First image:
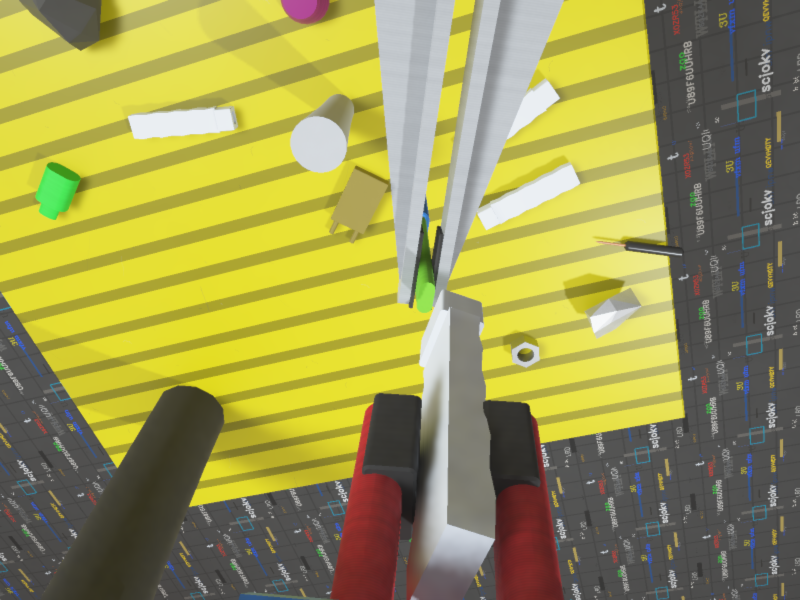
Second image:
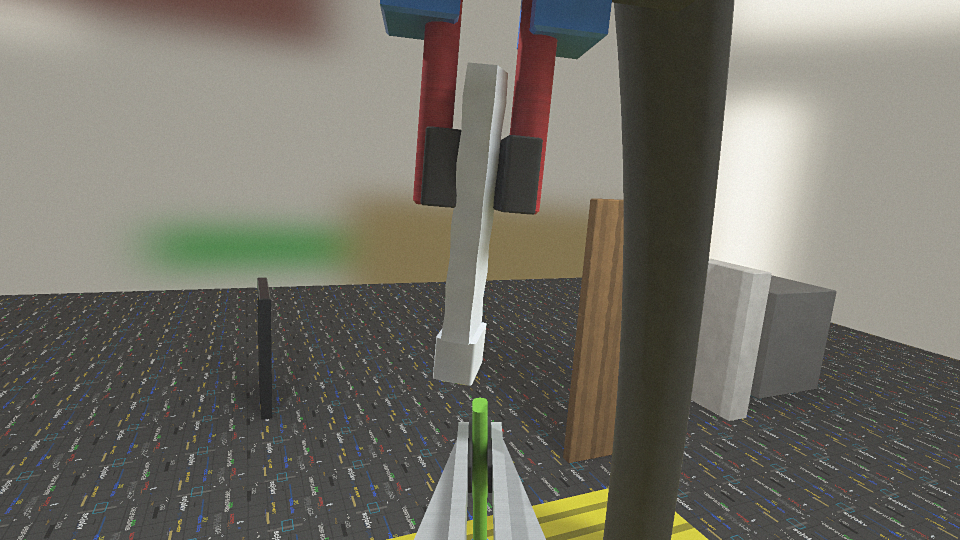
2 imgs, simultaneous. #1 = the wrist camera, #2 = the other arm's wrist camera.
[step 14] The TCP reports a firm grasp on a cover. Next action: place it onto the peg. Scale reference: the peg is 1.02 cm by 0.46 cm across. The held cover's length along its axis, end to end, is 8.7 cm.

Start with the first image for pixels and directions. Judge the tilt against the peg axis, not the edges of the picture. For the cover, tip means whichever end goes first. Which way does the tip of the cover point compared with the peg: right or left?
Right

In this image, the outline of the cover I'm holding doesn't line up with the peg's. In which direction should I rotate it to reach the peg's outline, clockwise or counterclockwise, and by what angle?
Counterclockwise, 11°.

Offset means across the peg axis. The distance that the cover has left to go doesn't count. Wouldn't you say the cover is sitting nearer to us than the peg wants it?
No

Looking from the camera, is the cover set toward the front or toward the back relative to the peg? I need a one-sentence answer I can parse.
It is set toward the back.

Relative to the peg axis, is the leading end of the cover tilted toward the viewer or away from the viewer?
away

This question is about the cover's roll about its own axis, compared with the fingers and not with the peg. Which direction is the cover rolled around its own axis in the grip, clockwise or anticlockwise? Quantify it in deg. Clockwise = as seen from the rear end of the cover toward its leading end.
17 degrees clockwise

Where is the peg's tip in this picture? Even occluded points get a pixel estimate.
(425, 298)

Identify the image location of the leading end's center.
(451, 322)

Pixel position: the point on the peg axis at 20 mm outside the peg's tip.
(429, 335)

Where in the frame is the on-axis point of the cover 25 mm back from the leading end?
(450, 368)

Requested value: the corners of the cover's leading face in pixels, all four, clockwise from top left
(442, 288), (482, 301), (460, 354), (420, 341)

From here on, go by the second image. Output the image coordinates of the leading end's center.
(458, 370)

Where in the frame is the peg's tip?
(479, 404)

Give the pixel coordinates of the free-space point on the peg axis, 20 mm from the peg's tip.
(479, 343)

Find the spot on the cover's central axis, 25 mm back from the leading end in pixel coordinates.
(466, 293)

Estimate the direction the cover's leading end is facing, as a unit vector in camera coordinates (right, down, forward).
[-0.10, 0.96, 0.27]

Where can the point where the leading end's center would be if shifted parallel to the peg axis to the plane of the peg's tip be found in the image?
(458, 404)

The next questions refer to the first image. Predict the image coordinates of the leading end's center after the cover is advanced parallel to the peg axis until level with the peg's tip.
(448, 302)
